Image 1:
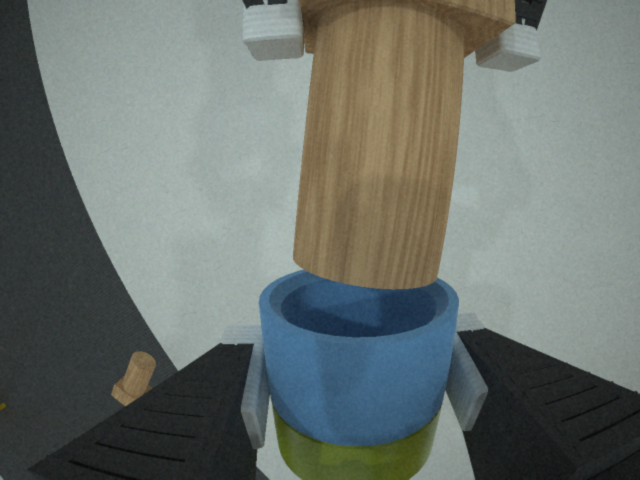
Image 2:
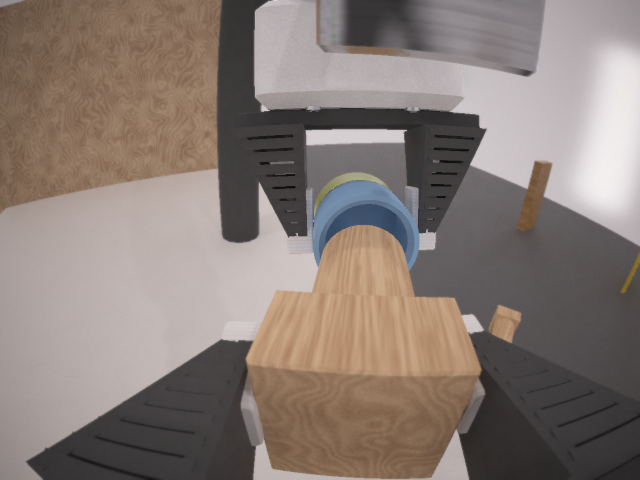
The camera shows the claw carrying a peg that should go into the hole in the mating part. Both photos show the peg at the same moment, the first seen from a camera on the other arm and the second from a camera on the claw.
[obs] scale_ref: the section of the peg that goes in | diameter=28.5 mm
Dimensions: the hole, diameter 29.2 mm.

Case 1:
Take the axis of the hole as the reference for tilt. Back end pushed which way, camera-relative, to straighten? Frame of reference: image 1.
Toward the camera.
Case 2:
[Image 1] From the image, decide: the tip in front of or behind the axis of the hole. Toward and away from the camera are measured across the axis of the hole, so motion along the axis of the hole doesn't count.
behind
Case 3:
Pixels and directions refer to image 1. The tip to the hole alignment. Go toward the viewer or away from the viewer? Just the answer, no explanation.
toward
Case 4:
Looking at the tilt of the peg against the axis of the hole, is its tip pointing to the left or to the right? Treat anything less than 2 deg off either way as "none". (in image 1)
left
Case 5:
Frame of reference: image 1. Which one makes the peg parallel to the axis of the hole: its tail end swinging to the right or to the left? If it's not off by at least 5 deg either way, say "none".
left
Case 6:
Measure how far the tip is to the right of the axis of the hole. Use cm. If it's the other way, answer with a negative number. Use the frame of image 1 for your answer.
0.12
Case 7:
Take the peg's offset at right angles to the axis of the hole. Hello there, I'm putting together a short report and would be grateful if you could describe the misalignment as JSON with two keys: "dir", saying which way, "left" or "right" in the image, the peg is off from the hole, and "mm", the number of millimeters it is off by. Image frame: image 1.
{"dir": "right", "mm": 1.2}
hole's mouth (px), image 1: [359, 292]
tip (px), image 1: [365, 262]
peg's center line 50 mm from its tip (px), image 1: [392, 14]
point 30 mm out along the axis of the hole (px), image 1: [357, 125]
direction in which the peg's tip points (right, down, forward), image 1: [-0.10, 0.97, 0.22]
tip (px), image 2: [363, 264]
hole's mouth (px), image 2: [367, 246]
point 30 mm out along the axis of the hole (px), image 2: [383, 293]
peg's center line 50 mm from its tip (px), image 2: [360, 375]
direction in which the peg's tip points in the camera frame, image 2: [0.11, -0.40, 0.91]
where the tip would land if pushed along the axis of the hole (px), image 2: [361, 259]
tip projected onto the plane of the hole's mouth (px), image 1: [365, 283]
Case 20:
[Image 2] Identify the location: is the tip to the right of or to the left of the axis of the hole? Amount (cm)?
left, 0.31 cm
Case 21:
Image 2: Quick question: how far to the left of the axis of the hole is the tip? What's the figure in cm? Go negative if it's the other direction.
0.31
